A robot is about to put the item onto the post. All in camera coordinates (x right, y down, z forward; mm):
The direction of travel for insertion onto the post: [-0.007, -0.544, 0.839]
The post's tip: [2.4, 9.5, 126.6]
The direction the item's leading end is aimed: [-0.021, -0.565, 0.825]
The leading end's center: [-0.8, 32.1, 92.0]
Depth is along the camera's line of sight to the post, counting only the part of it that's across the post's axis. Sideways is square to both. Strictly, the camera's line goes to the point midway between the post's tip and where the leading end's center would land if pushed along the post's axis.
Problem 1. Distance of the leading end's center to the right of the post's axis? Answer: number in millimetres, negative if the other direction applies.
-3.5

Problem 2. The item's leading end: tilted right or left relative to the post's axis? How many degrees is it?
left, 1°

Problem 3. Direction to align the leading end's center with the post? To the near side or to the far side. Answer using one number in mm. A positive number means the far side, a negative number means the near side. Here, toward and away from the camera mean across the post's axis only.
-0.1

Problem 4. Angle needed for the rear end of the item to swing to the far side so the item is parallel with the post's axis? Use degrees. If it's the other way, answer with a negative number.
-1
